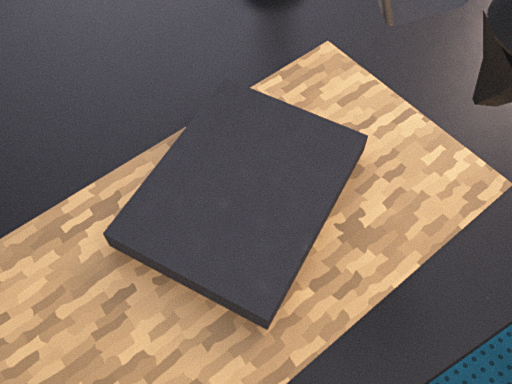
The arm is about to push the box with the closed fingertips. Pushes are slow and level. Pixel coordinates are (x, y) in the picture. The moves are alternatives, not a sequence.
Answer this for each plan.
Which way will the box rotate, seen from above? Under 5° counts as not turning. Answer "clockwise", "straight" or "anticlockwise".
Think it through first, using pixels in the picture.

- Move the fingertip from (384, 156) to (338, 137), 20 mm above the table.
Center of mass: (243, 188)
Looking along the push, its line passes 95 mm right of the center of mass.
Pushing on the right turns it counterclockwise.
Answer: anticlockwise

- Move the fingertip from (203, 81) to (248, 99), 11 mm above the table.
Center of mass: (243, 188)
Looking along the push, its line passes 102 mm left of the center of mass.
Pushing on the left turns it clockwise.
Answer: clockwise
